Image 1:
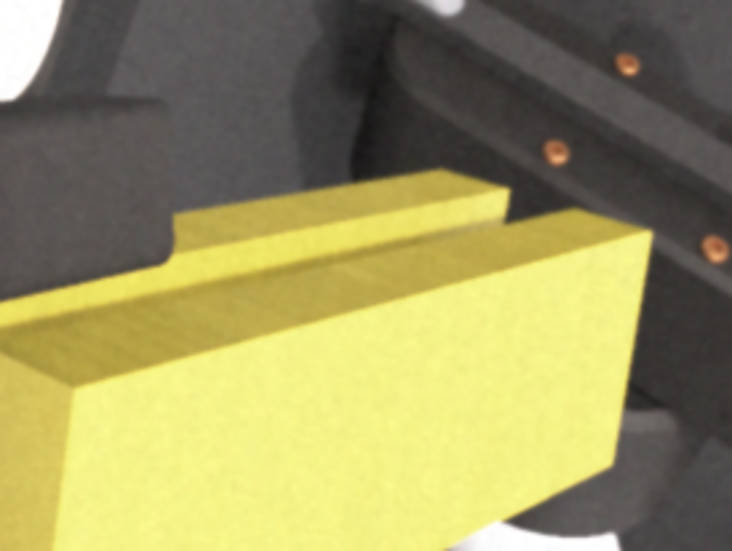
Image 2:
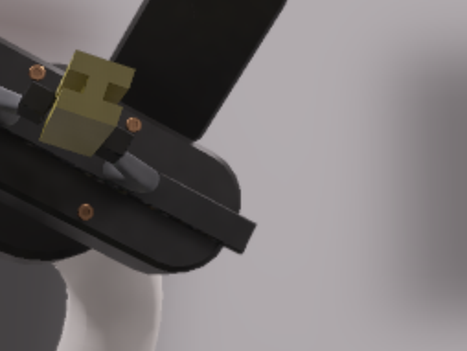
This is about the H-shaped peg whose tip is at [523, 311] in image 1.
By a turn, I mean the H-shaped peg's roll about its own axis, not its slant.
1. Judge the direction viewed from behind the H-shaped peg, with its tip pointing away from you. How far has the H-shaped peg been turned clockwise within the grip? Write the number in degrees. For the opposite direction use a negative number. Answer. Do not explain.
10
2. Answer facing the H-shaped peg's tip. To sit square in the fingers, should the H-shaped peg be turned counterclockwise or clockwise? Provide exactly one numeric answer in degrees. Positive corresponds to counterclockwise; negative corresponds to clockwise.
-10
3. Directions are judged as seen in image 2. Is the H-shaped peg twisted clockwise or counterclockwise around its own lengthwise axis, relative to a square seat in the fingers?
Counterclockwise
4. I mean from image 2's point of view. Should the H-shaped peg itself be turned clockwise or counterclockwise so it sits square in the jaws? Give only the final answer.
Clockwise
